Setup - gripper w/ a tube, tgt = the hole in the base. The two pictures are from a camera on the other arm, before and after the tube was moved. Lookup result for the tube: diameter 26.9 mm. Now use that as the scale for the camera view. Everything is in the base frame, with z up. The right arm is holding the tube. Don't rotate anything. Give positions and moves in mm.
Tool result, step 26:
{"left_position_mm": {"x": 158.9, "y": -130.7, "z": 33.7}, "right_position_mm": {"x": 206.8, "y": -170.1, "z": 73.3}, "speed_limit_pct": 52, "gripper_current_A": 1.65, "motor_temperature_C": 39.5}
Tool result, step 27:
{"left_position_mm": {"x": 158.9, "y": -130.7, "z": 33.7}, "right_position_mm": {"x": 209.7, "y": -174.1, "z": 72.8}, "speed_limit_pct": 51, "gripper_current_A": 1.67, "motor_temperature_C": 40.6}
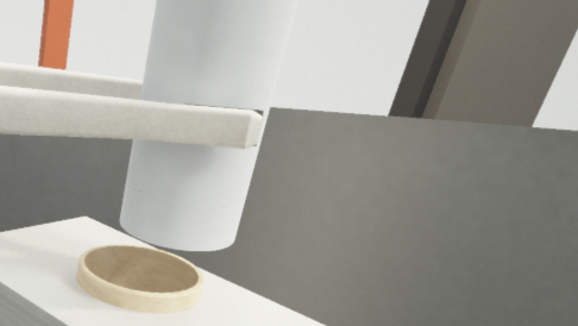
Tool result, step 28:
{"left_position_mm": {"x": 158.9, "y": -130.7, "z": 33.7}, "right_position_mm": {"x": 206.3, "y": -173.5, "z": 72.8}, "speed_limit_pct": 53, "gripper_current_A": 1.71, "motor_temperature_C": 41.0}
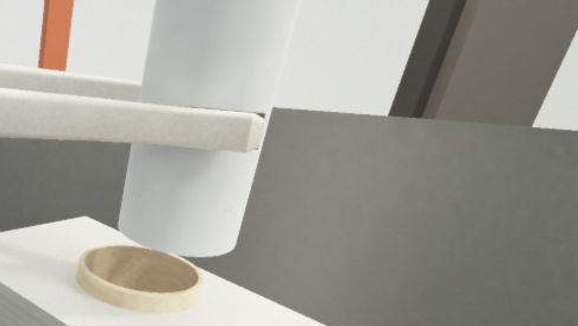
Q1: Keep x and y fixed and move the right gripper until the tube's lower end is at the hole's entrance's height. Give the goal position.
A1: {"x": 206.3, "y": -173.5, "z": 62.6}

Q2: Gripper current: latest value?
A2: 1.71 A

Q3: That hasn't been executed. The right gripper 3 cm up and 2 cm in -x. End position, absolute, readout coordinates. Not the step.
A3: {"x": 186.3, "y": -173.5, "z": 102.8}
